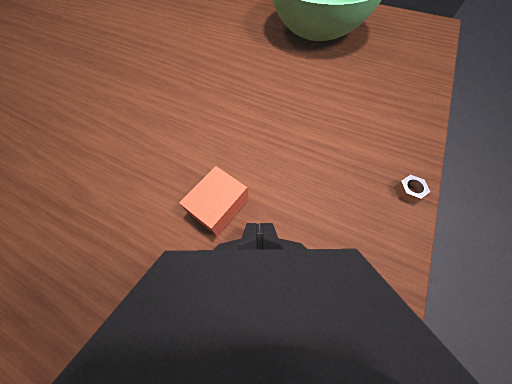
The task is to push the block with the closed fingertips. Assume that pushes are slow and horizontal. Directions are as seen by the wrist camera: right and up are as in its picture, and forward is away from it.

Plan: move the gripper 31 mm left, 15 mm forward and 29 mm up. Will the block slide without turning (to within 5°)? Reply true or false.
false

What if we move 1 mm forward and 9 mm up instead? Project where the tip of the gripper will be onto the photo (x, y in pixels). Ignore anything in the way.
[259, 220]
